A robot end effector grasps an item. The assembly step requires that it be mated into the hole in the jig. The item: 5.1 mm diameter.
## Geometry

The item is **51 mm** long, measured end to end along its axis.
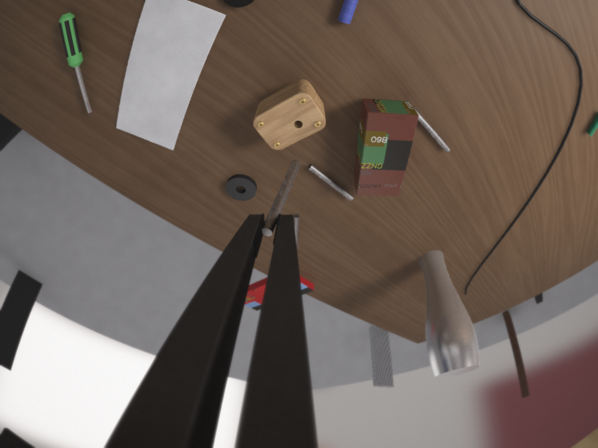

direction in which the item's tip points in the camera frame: [0.26, -0.72, 0.64]
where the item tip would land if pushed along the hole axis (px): x=297, y=133
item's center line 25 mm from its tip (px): x=283, y=192
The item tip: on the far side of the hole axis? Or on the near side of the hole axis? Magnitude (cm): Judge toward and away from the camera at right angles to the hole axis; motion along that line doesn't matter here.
far side, 0.67 cm
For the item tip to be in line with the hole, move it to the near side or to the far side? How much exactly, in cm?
near side, 0.67 cm
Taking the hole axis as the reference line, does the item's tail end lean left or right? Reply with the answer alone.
left
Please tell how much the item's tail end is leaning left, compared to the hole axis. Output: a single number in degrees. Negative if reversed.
+13
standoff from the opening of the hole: 3.21 cm
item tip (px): x=296, y=163
